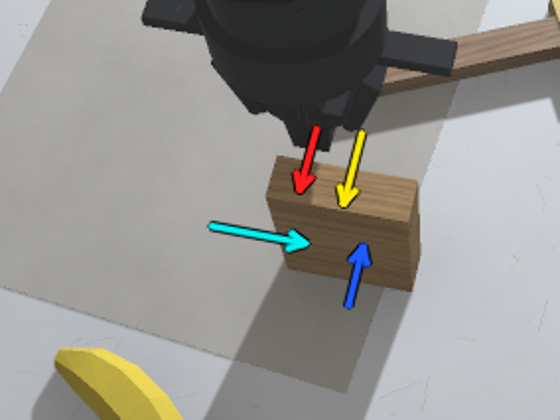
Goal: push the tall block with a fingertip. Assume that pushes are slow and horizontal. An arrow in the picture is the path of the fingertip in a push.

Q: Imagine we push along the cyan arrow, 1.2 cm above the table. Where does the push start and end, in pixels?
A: From [211, 226] to [305, 243]

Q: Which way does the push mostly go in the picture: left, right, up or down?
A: right

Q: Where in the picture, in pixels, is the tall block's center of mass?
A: [348, 227]

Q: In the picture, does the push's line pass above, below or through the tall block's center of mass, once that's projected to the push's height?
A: Through it

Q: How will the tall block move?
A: It slides along with almost no turn.
